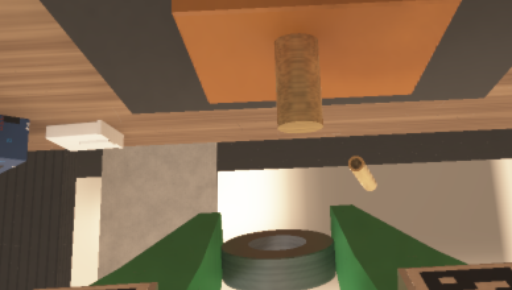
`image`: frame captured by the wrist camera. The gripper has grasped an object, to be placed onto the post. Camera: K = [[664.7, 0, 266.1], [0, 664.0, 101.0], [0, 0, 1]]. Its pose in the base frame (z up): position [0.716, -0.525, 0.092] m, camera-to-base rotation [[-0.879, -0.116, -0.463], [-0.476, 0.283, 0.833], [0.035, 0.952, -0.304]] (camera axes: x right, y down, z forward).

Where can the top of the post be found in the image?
[300, 127]
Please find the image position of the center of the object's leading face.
[277, 242]
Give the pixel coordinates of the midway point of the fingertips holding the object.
[276, 231]
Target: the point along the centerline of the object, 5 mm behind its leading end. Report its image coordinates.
[278, 262]
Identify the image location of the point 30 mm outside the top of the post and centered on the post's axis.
[306, 235]
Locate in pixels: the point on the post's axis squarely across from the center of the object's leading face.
[306, 246]
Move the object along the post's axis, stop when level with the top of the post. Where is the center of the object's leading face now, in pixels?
[272, 115]
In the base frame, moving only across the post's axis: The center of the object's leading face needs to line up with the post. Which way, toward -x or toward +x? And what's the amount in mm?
13 mm -x
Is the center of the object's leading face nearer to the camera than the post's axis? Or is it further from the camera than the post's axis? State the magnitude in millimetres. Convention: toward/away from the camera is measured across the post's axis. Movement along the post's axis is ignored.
13 mm nearer
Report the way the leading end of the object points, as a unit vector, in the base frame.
[0.19, -0.29, -0.94]
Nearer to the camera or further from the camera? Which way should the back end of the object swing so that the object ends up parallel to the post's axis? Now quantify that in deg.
20° nearer
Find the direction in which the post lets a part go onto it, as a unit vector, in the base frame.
[0.00, 0.00, -1.00]
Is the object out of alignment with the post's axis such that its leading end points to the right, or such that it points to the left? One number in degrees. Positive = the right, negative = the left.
-1
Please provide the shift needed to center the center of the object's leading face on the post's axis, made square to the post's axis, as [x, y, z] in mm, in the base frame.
[-13.1, 7.4, 0.0]
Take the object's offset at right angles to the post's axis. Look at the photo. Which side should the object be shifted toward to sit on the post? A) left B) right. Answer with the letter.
B
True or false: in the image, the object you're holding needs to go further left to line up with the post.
False
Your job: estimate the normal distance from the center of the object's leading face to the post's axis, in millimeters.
15
